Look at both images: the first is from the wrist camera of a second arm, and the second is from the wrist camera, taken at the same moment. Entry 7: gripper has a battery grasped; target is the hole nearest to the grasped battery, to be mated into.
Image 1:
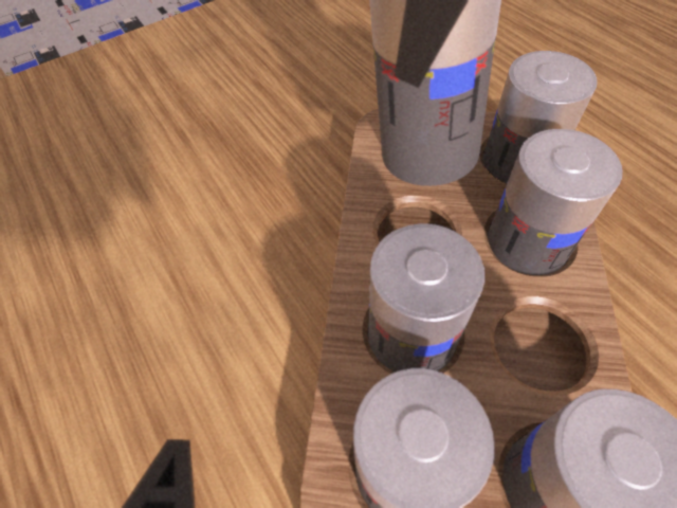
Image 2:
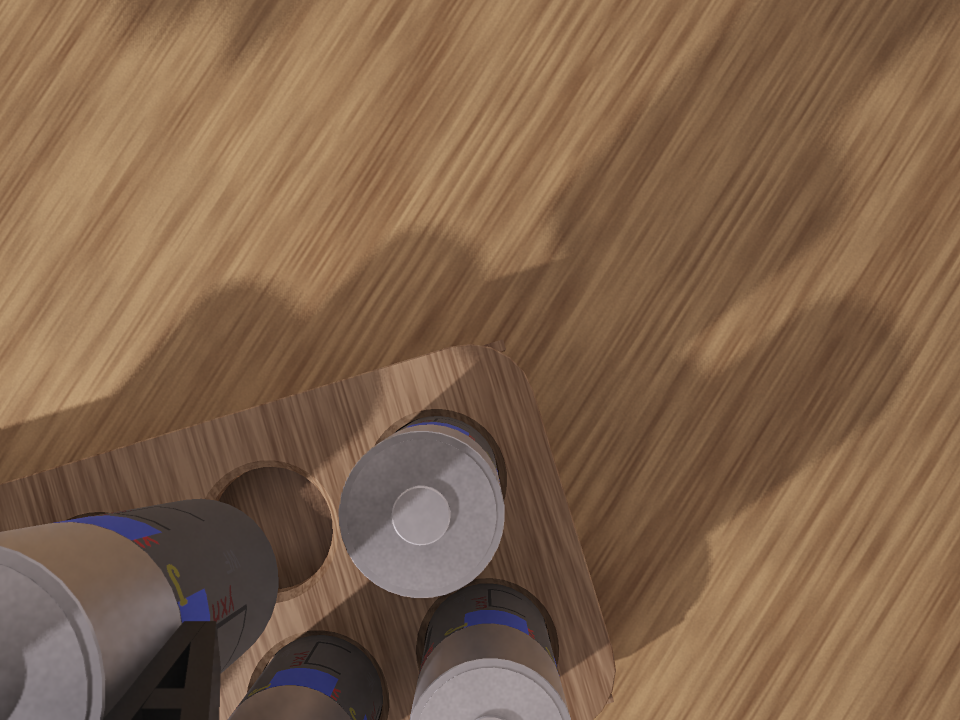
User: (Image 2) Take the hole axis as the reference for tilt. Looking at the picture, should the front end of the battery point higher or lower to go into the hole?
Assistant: higher
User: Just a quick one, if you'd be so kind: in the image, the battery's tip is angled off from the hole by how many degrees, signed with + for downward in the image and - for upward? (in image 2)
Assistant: +6°
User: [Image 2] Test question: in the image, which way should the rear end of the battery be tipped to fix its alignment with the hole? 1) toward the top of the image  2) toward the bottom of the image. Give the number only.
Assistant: 2
